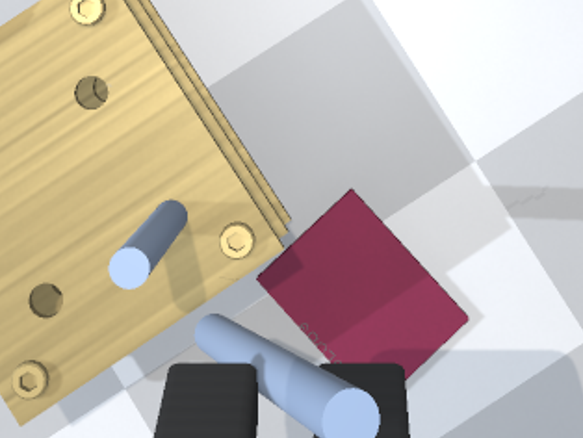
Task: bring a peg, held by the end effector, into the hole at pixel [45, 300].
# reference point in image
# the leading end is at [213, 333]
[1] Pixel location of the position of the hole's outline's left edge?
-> [28, 300]
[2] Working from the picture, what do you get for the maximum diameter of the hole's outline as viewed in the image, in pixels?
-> 35
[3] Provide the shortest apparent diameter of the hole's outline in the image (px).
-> 34
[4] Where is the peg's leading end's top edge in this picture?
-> [213, 313]
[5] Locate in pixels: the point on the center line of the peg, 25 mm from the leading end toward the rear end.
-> [254, 359]
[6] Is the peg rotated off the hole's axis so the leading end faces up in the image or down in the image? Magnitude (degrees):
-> 8.1° down
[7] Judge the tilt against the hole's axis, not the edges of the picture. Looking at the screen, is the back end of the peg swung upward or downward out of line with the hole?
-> upward
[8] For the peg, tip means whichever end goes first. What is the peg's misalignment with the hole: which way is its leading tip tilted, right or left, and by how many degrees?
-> Left, 17.5 degrees
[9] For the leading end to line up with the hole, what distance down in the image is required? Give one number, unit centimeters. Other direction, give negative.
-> 0.21
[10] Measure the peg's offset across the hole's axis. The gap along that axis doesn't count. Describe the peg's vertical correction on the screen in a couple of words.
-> Move it down
